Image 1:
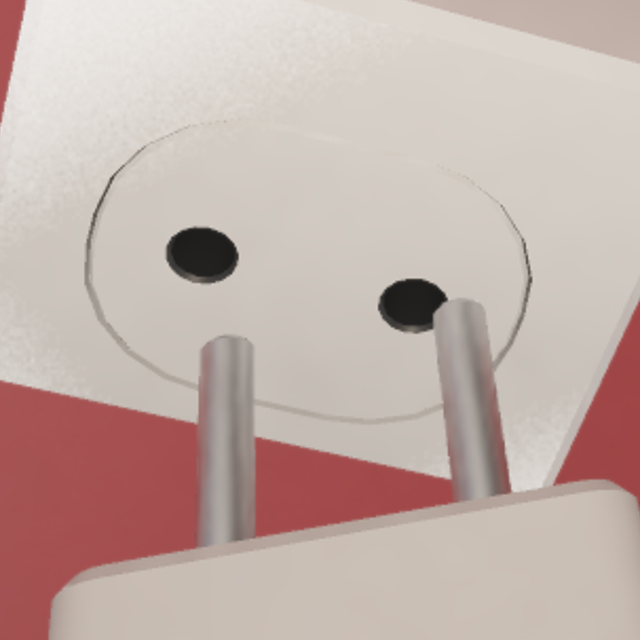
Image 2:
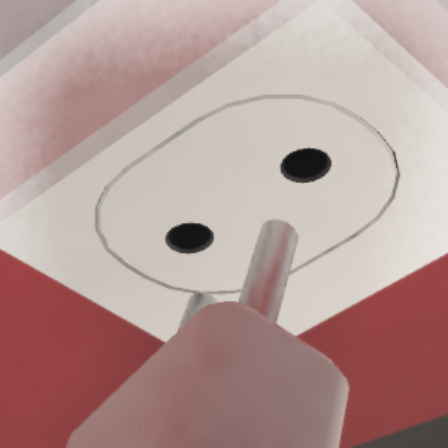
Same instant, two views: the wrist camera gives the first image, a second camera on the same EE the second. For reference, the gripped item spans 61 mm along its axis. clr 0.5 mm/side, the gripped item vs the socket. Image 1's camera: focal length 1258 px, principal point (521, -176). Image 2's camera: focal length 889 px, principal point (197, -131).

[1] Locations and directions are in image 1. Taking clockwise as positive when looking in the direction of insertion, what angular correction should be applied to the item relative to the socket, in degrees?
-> 21°
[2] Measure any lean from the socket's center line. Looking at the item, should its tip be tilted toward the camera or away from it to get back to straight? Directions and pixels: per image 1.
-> away
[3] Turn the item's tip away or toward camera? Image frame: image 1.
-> away
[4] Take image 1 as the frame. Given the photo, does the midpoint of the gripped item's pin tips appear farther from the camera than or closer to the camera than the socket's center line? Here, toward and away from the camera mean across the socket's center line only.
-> Closer
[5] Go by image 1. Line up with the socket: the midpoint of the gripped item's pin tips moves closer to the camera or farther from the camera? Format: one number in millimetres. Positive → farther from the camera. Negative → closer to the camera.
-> 2
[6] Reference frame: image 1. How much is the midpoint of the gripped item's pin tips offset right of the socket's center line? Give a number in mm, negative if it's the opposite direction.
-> 4
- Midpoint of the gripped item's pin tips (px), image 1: (343, 326)
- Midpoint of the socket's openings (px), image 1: (309, 281)
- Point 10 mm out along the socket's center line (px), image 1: (292, 371)
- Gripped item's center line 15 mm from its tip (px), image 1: (355, 520)
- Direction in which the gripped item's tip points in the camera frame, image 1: [-0.16, -0.67, 0.73]
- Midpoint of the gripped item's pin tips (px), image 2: (241, 267)
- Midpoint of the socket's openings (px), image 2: (246, 203)
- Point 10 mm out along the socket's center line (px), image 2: (254, 277)
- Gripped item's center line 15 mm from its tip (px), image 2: (204, 386)
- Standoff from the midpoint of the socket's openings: 6 mm
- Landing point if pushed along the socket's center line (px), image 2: (237, 222)
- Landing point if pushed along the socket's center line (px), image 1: (351, 272)
